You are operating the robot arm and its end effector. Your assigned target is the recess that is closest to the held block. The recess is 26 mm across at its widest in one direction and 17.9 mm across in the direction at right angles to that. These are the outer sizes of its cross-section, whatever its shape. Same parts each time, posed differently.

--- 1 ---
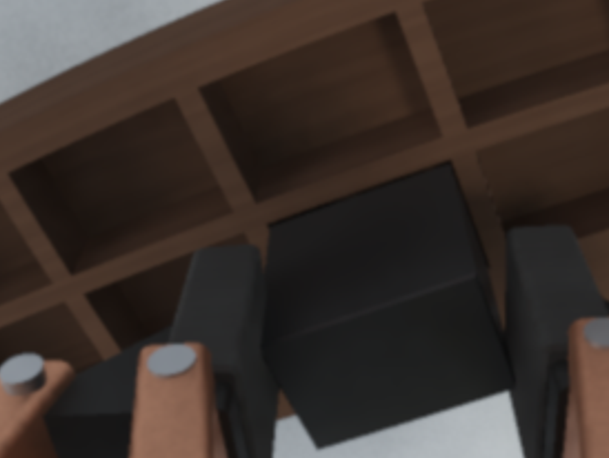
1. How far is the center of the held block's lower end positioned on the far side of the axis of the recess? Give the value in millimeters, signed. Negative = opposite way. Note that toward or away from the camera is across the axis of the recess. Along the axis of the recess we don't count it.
0.0
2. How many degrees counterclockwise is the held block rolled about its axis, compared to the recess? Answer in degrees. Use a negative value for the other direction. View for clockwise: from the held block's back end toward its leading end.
0
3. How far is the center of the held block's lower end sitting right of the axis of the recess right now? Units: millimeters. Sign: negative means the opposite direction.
0.0
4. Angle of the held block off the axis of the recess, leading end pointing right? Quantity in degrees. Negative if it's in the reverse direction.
0

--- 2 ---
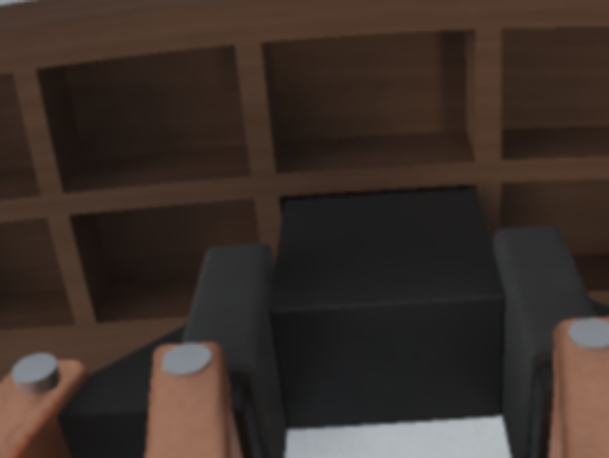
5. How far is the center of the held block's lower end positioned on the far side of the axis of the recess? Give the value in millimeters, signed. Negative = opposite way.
0.1
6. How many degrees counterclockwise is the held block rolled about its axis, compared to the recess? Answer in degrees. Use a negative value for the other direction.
0
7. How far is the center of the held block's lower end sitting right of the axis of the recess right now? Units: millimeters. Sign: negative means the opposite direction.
0.4
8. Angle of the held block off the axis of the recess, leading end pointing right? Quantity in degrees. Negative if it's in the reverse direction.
0

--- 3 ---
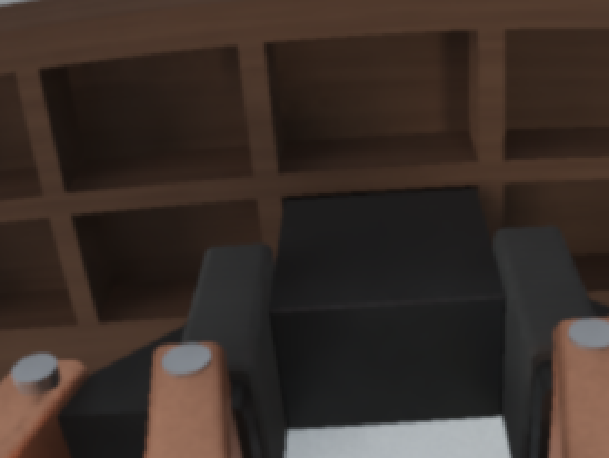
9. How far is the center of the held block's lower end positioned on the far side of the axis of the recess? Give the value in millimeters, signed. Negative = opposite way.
0.0
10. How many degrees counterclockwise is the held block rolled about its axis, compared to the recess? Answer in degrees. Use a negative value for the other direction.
0
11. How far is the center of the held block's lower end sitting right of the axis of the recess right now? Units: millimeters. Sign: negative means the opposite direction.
0.0
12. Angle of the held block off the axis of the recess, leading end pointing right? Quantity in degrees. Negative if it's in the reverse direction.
0

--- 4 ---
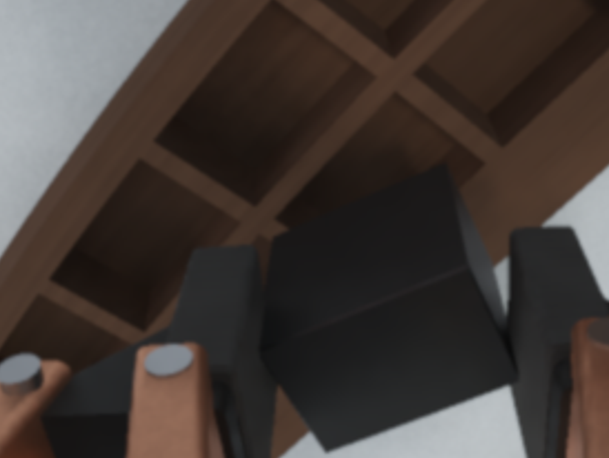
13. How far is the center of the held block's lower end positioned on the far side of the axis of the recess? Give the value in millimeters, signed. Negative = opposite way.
3.1
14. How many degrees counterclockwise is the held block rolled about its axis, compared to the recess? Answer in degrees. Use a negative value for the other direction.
-23
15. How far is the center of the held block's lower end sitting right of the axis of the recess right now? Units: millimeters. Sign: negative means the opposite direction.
-0.9
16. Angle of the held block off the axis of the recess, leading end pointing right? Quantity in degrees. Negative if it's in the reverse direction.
4

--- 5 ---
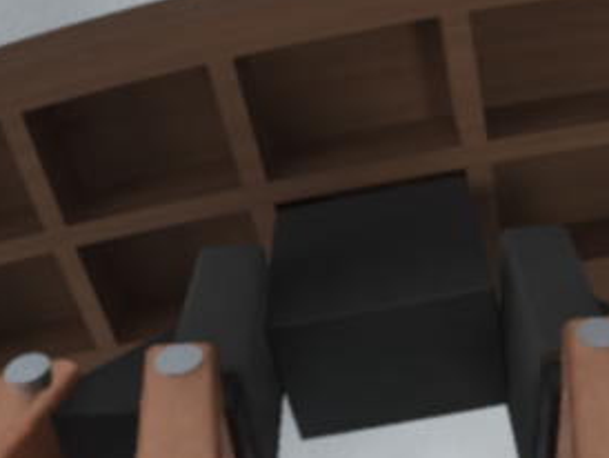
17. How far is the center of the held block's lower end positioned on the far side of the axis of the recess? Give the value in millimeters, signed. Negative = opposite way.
-0.1
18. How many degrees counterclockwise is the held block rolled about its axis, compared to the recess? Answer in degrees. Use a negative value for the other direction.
0
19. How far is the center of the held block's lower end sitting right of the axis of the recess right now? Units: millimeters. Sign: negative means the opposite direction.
0.0
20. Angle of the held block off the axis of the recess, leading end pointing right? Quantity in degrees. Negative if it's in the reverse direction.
0

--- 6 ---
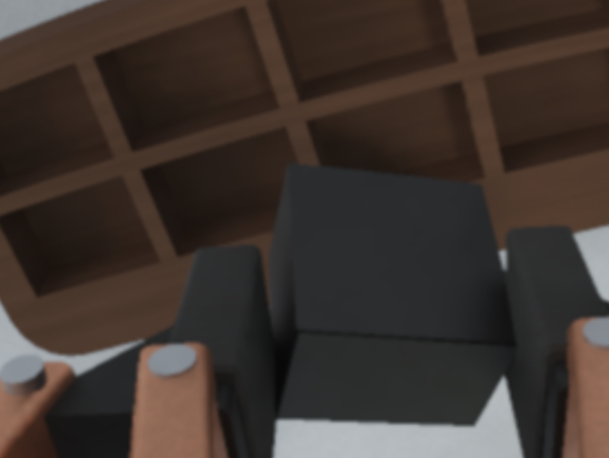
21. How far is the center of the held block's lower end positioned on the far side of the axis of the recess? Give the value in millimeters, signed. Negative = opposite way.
-3.2
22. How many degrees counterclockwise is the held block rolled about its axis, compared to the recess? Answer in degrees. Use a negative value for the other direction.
-27
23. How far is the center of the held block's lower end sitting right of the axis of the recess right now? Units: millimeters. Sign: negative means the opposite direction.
-4.5
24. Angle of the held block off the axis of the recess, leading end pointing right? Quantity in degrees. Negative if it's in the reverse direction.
-3

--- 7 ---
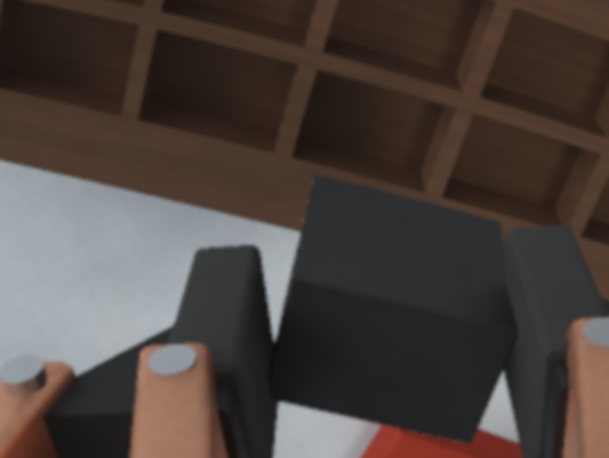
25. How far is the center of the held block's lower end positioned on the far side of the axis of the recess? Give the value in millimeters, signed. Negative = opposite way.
-1.1
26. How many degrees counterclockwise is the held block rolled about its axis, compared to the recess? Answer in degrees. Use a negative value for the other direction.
2
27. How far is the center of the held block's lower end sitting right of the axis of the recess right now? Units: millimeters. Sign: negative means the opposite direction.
1.7
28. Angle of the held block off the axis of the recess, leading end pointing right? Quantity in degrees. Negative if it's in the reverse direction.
3

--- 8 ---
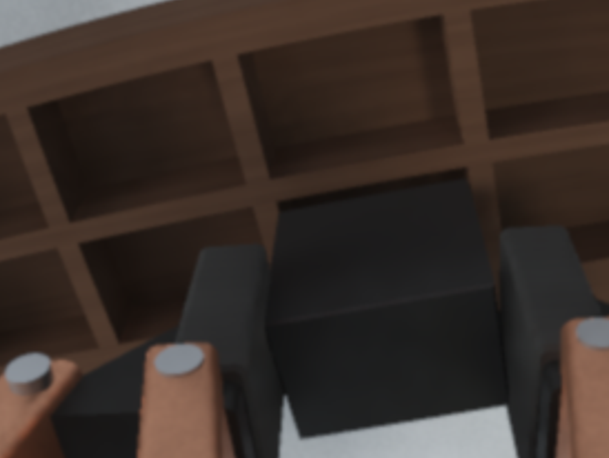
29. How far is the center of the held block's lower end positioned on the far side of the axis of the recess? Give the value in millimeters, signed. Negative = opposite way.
0.2
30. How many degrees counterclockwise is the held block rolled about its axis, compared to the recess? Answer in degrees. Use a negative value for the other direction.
0
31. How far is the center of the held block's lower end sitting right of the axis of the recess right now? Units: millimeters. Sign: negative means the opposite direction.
0.0
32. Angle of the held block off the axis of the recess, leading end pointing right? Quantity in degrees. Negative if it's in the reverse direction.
0
